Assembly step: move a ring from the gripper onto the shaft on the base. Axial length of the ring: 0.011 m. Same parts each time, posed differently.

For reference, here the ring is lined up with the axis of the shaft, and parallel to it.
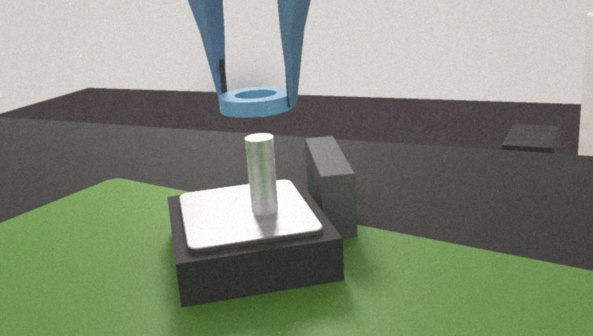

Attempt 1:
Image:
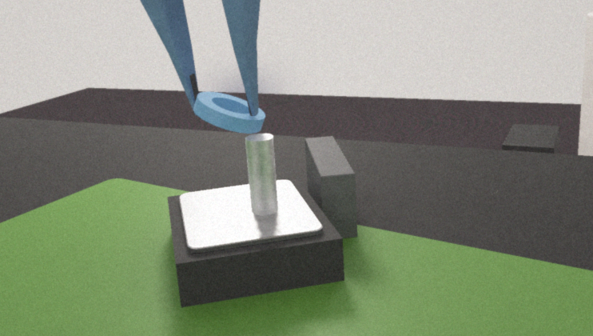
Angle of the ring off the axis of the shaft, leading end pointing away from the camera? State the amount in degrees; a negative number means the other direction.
+5
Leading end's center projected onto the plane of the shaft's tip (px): (228, 133)
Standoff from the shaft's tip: 11 mm

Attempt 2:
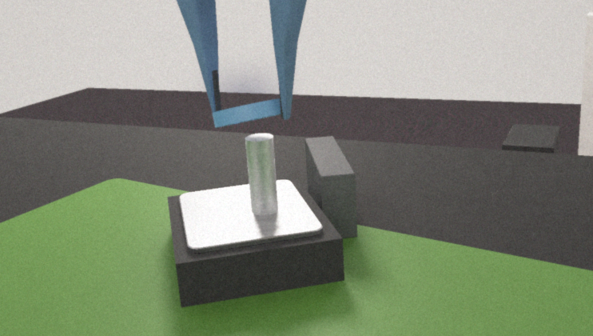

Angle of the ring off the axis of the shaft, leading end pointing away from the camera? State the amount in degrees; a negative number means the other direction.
-14
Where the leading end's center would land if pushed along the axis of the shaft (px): (252, 139)
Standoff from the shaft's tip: 14 mm

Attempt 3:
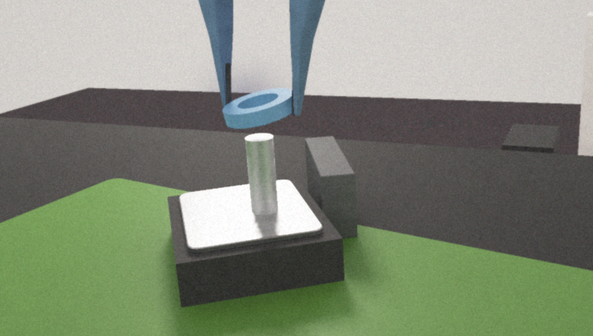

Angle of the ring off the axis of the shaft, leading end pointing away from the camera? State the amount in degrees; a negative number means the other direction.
+3
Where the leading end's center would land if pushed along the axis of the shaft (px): (263, 136)
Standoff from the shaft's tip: 16 mm

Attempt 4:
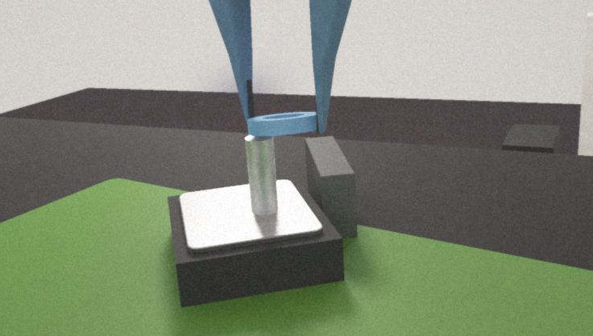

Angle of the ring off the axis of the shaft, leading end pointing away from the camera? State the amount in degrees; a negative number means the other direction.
-9
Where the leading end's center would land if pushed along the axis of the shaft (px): (285, 136)
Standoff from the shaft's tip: 4 mm

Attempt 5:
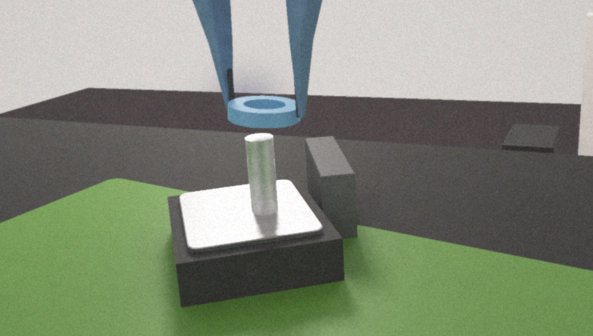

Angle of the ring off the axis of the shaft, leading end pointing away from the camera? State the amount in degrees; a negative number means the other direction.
+1
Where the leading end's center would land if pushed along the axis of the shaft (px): (265, 137)
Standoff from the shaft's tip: 14 mm

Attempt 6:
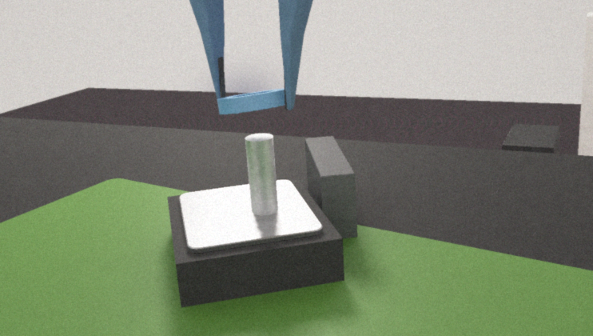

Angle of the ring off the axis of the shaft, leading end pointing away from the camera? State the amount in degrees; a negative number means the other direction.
-9
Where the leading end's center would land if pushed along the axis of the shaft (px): (257, 135)
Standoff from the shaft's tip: 20 mm
